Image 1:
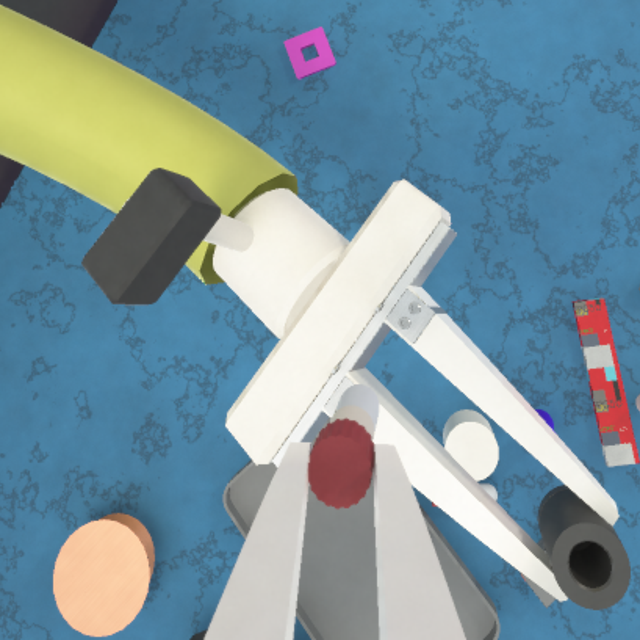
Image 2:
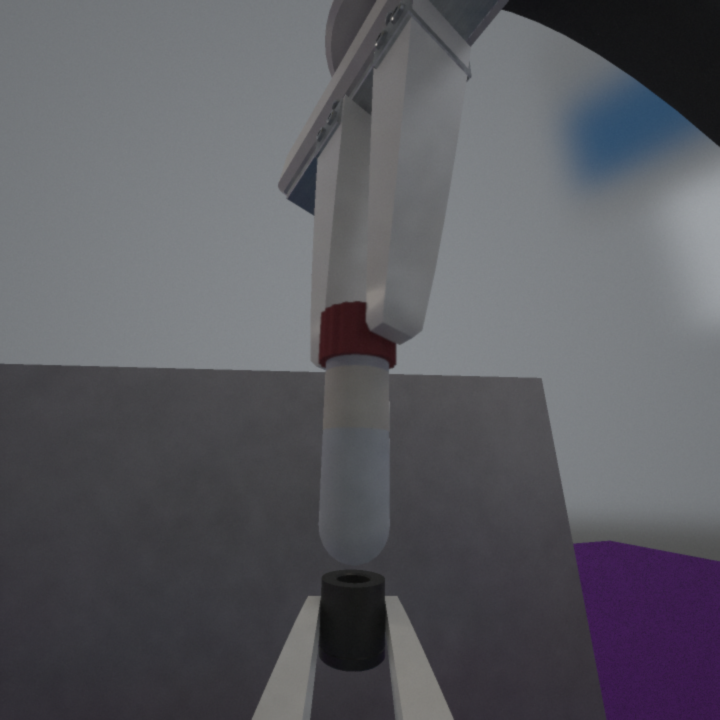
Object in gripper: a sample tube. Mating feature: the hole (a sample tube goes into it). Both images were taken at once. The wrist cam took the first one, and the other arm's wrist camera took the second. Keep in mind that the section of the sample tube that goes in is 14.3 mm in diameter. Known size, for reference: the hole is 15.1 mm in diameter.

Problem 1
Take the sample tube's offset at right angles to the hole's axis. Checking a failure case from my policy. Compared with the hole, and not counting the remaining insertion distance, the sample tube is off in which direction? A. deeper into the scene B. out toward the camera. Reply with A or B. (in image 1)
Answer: B
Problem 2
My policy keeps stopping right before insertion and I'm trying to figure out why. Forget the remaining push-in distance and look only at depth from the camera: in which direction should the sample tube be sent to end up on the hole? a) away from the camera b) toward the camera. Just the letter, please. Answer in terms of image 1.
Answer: a
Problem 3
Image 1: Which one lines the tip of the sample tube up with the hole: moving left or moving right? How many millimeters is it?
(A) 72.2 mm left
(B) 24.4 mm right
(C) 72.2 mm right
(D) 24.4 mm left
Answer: C
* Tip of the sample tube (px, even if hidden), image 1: [361, 400]
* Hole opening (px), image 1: [590, 565]
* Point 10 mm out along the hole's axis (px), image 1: [598, 584]
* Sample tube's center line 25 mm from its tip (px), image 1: [352, 429]
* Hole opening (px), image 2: [353, 577]
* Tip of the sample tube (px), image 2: [353, 563]
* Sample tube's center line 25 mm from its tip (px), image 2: [355, 433]
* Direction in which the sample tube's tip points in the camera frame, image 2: [-0.02, 0.96, -0.29]
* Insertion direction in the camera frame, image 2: [-0.02, 0.96, -0.29]
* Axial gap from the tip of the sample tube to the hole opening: 27.8 mm
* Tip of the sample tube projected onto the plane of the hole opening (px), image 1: [369, 375]
